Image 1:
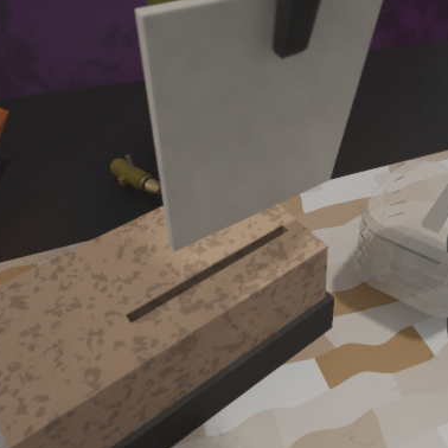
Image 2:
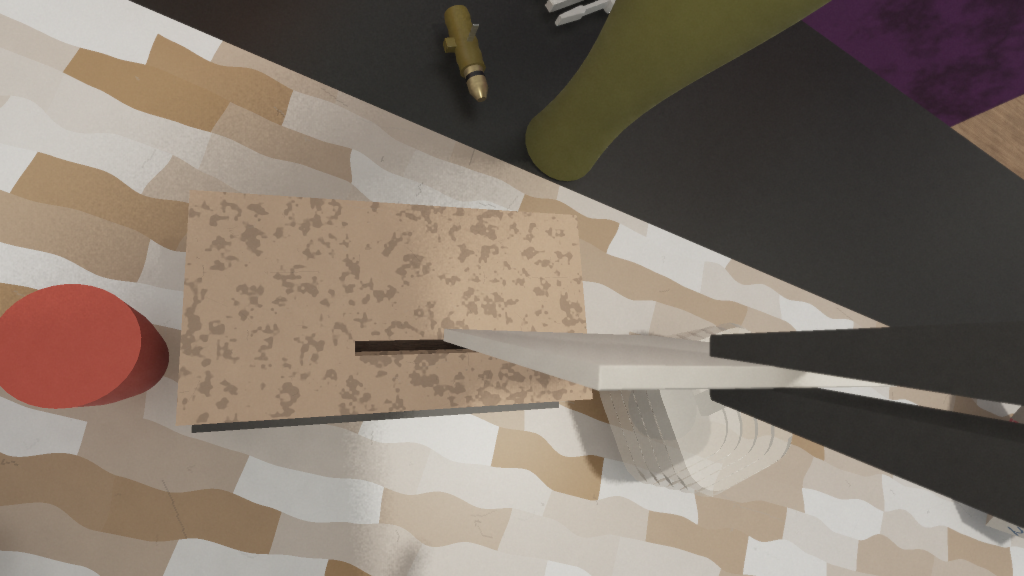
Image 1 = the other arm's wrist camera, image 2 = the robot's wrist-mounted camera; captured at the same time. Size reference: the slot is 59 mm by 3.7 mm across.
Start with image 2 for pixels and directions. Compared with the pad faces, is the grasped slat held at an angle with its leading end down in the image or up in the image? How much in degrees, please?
0°
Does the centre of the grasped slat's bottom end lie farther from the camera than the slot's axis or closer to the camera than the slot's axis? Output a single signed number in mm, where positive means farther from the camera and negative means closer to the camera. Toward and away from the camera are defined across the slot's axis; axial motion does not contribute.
17.5
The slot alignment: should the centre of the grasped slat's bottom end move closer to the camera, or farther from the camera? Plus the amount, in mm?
17.5 mm closer
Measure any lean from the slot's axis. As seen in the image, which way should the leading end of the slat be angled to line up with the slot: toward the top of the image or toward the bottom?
bottom
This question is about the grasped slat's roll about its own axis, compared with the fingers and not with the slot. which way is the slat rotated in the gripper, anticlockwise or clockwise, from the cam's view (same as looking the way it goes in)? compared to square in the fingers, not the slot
clockwise
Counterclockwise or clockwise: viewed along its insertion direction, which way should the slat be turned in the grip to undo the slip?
It should be turned counterclockwise in the grip.
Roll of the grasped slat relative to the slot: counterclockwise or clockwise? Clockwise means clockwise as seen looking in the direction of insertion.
Clockwise
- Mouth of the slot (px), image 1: (213, 269)
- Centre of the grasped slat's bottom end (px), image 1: (256, 210)
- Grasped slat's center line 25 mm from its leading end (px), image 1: (263, 151)
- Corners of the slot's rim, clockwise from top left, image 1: (125, 315), (282, 224), (288, 230), (130, 323)
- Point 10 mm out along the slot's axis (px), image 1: (209, 248)
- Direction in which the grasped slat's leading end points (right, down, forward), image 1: [-0.12, 0.61, 0.79]
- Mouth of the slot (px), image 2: (470, 345)
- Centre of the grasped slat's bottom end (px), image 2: (556, 337)
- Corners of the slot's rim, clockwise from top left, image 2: (354, 341), (569, 336), (570, 349), (355, 355)
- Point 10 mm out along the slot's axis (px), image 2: (480, 341)
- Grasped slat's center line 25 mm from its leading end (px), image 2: (609, 347)
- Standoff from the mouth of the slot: 15.1 mm
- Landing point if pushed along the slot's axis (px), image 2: (533, 344)
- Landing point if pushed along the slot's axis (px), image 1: (259, 243)
